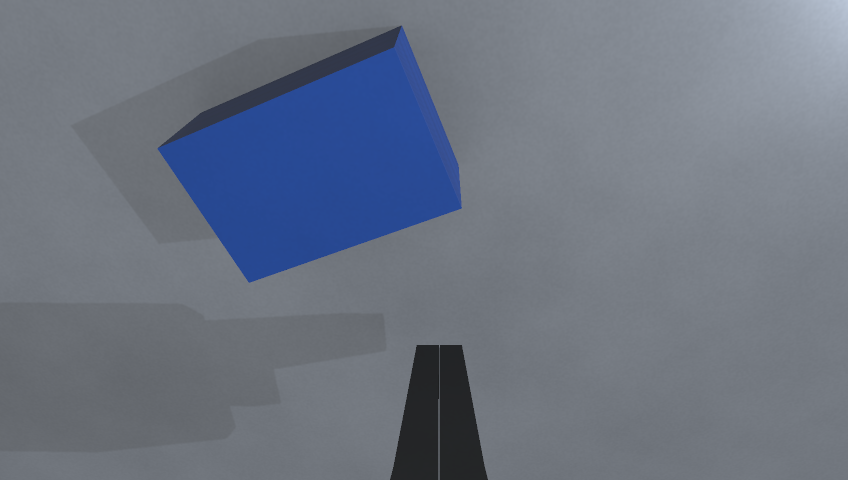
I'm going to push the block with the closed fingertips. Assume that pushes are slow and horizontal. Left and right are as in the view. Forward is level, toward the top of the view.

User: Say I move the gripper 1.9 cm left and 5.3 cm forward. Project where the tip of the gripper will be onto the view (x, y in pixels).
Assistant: (337, 137)

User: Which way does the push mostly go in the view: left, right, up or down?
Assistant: up

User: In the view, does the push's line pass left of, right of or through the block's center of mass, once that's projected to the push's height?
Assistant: Right of it

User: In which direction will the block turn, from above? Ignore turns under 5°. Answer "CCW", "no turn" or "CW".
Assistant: CCW
